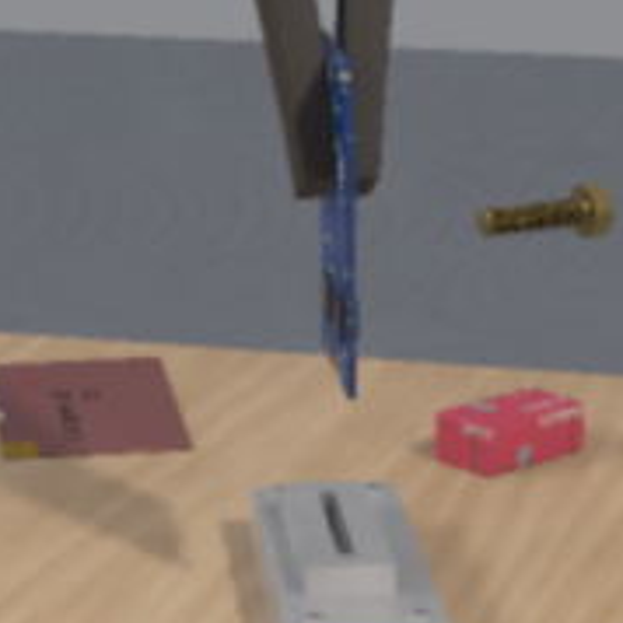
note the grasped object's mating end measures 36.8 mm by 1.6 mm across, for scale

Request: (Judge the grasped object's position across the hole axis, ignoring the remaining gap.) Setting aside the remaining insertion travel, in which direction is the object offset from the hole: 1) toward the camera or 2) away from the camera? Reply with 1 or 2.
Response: 1

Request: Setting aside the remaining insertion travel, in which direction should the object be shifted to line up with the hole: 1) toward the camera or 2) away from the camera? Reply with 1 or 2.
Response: 2
